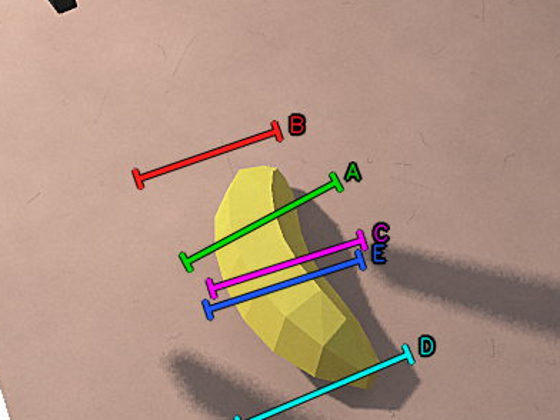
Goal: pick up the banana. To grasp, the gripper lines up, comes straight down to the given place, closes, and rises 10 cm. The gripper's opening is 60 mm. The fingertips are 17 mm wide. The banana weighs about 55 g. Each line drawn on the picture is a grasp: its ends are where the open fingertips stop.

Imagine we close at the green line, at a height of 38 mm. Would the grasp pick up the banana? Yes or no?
No
